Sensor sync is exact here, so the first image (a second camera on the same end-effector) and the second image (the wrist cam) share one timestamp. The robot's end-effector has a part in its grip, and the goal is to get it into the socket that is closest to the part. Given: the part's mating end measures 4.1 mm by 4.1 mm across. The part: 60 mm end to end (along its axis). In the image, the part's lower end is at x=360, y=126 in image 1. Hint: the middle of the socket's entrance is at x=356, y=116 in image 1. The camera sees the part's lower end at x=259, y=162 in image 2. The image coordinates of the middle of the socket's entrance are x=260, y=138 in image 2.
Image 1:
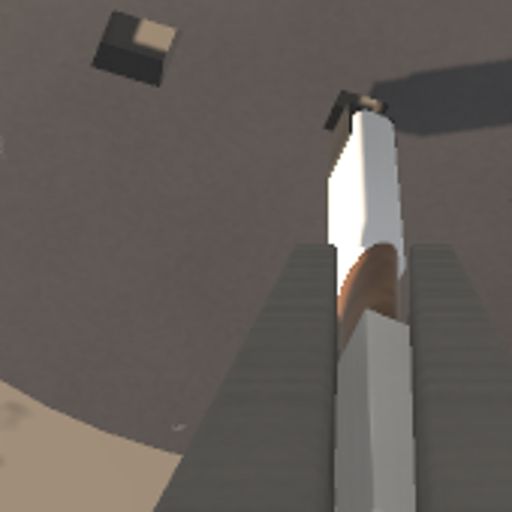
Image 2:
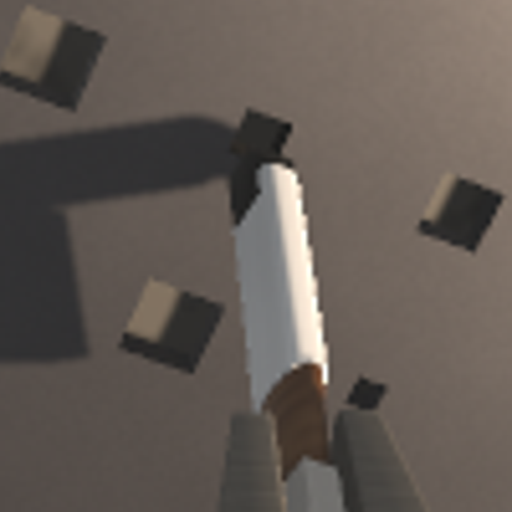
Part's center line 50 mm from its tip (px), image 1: x=374, y=453
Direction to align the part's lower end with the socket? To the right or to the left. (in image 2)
Right
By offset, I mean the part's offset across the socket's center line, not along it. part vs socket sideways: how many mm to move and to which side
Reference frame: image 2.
1 mm, right
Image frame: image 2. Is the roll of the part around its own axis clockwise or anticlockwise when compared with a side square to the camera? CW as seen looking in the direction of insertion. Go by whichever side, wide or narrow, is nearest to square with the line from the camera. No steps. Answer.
Clockwise
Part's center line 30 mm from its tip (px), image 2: x=292, y=408
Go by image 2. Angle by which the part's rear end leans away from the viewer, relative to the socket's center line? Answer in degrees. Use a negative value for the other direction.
14
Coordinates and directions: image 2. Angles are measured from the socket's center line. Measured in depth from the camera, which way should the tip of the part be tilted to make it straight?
Away from the camera
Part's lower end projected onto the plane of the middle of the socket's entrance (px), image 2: x=256, y=149
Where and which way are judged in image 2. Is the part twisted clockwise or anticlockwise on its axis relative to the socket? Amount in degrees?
Clockwise, 4°
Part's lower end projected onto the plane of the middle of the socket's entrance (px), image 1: x=360, y=106
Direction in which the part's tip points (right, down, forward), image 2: [0.02, -0.54, 0.84]
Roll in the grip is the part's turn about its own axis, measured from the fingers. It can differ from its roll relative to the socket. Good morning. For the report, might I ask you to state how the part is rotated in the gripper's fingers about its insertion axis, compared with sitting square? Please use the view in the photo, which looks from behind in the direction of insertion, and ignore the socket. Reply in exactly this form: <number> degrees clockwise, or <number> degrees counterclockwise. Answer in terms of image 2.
25 degrees clockwise
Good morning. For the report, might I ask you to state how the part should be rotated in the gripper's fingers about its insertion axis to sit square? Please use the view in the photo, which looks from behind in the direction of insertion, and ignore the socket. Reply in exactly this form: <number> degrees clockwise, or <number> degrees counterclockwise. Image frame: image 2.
25 degrees counterclockwise
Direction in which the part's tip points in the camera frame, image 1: [-0.02, -0.27, 0.96]
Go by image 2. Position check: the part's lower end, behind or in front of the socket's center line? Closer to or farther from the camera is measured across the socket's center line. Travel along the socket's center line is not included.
Behind
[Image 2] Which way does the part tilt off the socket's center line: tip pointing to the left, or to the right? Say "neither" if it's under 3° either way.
Right
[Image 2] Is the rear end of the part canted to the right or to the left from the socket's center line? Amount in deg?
Left, 5°
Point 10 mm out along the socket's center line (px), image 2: x=274, y=183
